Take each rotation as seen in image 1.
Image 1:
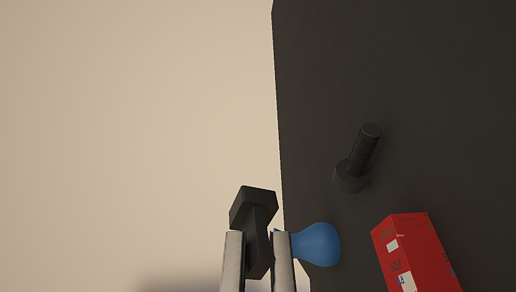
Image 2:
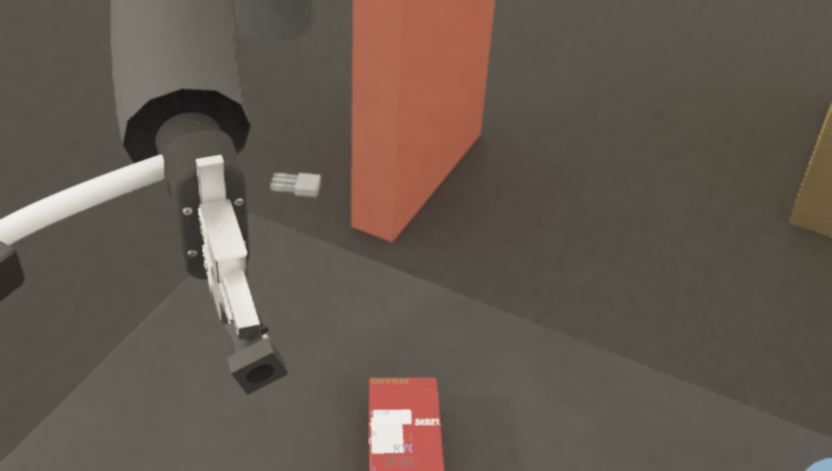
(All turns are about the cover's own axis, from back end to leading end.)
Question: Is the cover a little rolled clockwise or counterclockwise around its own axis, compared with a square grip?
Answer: clockwise
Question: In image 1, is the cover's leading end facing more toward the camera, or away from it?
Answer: away
